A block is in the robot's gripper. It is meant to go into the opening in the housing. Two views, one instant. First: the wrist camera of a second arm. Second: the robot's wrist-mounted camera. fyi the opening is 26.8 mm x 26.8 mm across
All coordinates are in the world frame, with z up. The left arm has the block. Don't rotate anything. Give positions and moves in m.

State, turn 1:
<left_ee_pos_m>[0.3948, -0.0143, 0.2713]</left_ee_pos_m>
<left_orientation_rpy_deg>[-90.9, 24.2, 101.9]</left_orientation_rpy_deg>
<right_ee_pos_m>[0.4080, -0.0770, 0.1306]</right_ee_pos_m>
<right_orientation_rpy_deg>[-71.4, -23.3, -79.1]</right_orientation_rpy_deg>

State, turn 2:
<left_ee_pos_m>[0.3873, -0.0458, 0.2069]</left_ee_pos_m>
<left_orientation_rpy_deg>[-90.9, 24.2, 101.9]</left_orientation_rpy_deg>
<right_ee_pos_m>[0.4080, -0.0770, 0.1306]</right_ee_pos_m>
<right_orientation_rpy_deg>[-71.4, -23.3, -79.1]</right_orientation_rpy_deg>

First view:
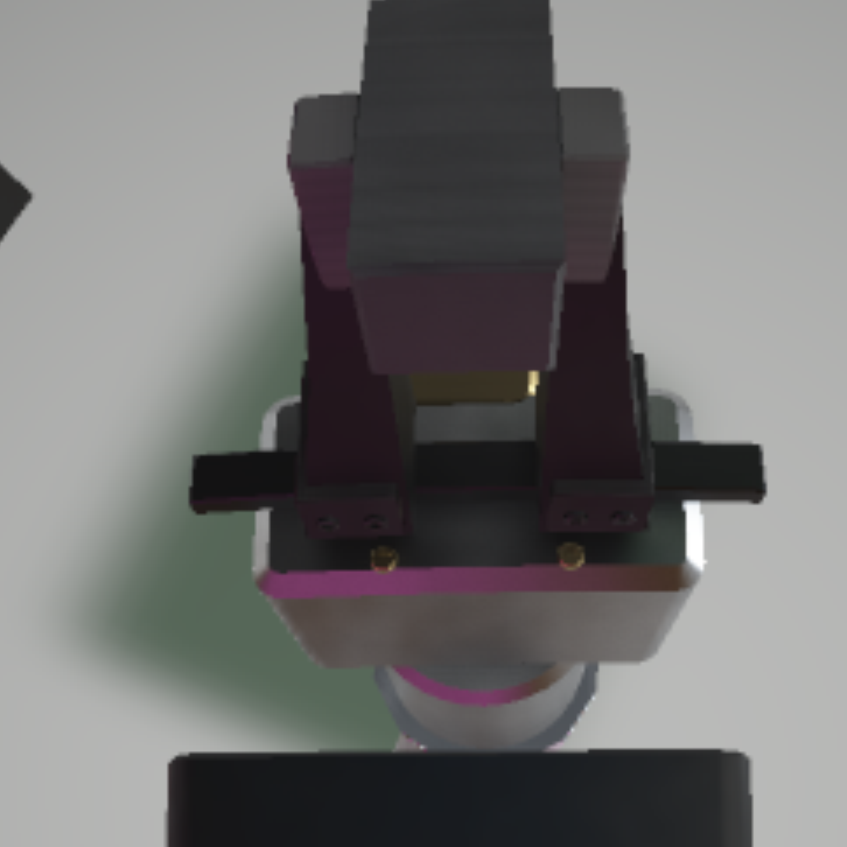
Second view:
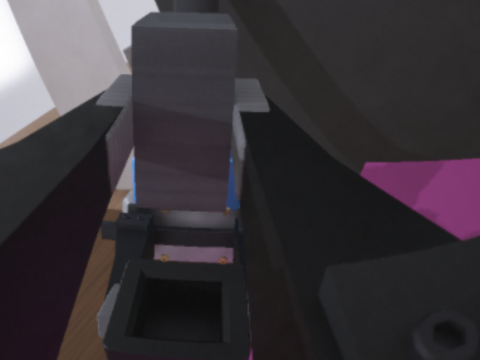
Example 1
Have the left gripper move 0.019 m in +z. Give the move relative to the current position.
[0.0000, 0.0000, 0.0190]
